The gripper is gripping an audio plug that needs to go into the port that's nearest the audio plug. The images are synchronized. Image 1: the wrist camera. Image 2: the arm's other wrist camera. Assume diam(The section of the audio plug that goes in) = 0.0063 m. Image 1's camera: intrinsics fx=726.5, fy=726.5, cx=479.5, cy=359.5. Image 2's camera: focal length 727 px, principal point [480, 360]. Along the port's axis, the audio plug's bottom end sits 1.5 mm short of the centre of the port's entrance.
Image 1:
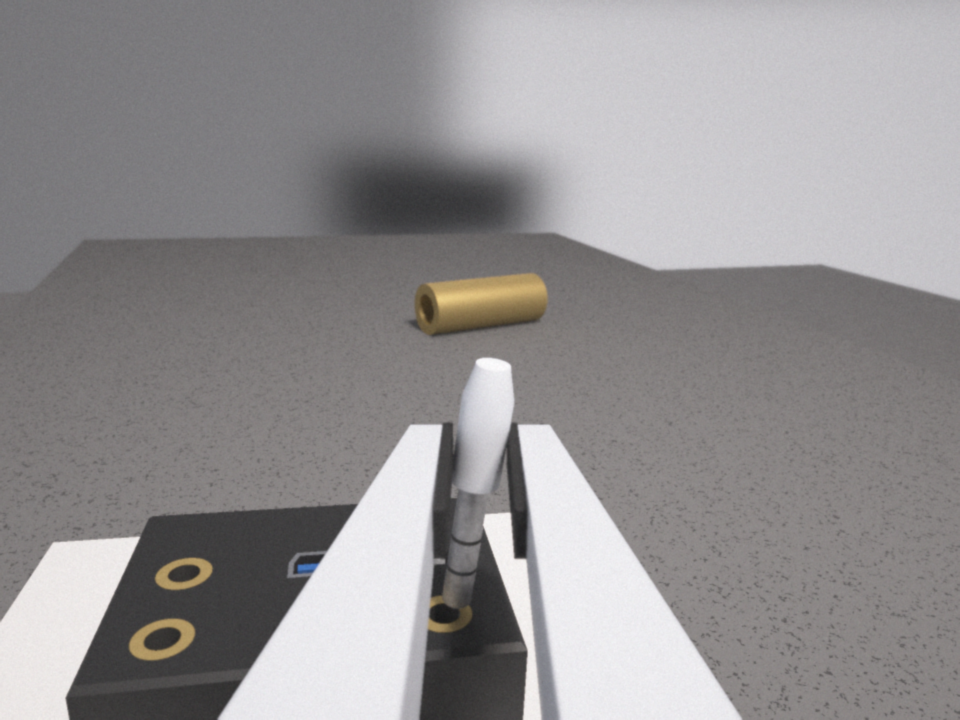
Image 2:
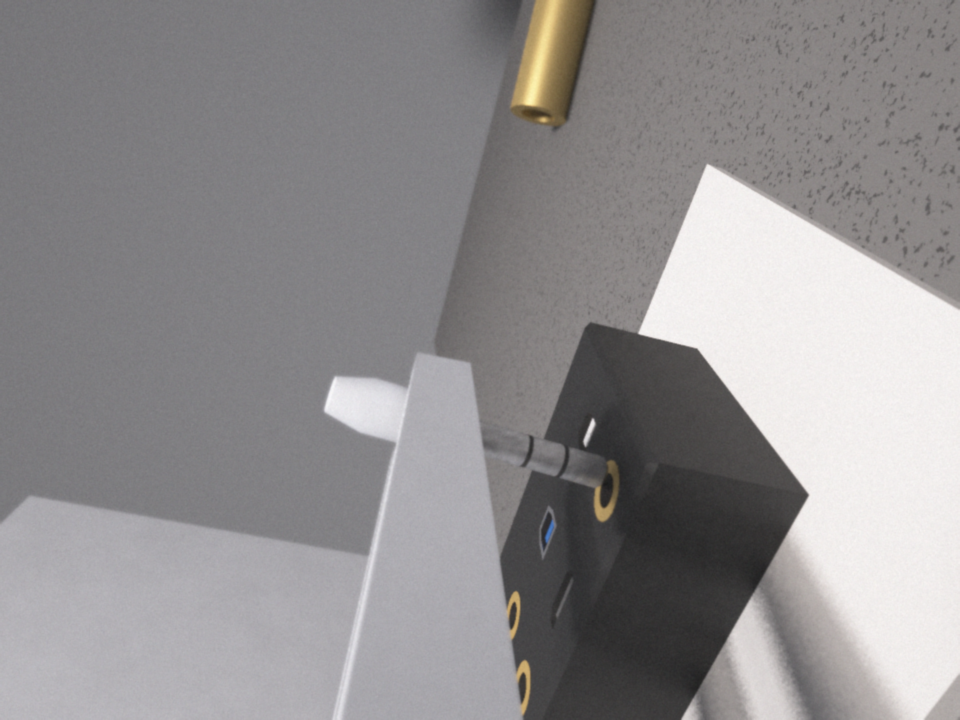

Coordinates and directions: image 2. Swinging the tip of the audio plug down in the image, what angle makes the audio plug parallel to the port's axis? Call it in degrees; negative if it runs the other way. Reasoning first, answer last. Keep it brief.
Tip at [602, 473]
50 mm back along its center line: [360, 402]
If it were straight, that would be at [353, 421]
The difference has a component of 19.0 px up in the image
At about 5.44 px/mm, that's 19.0 / 5.44 = 3.5 mm
Its back end leans asin(3.5 / 50) = 4° that way, so its tip points down in the image
Answer: -4

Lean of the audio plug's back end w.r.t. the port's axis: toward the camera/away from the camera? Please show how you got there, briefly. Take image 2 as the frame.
If it were straight, the audio plug would be seen about 69° from end-on
It's seen about 65° from end-on
Its back end leans 69 - 65 = 4° toward the camera, so its tip points away from the camera
Answer: Toward

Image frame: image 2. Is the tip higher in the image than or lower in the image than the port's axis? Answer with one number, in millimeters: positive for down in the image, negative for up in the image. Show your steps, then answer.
Tip at [602, 473], port at [606, 490]
Gap along the axis ≈ 1.5 mm
Pushed straight in, it lands at [609, 474]
Its miss has a component of 16.2 px up in the image
Scale that way ≈ 5.07 px/mm
Offset = 16.2 / 5.07 = 3.2 mm
Answer: -3.2
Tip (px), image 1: [456, 602]
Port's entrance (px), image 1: [443, 613]
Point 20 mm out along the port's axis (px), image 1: [445, 532]
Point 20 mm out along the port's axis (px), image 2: [510, 471]
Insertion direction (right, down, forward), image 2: [0.96, 0.22, 0.17]
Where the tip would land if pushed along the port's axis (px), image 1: [455, 607]

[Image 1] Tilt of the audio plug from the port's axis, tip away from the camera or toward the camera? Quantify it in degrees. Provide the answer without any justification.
1° away

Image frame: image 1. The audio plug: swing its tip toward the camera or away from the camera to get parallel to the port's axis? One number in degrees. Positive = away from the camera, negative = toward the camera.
-1
